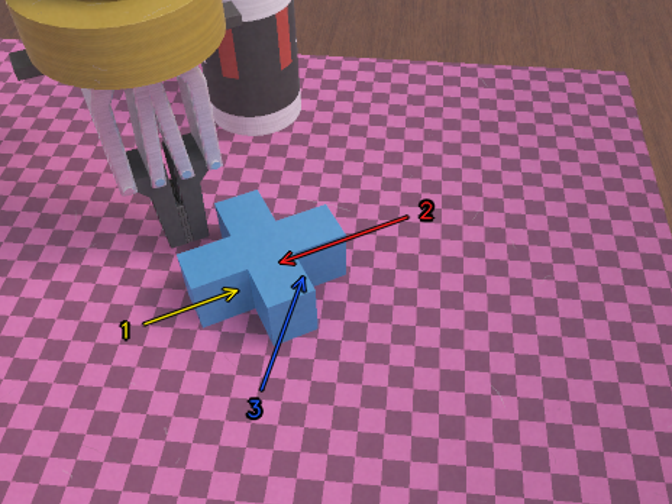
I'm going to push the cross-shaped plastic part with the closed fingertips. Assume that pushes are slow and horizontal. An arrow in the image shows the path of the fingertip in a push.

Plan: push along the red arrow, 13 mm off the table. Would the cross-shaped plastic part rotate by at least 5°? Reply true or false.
false
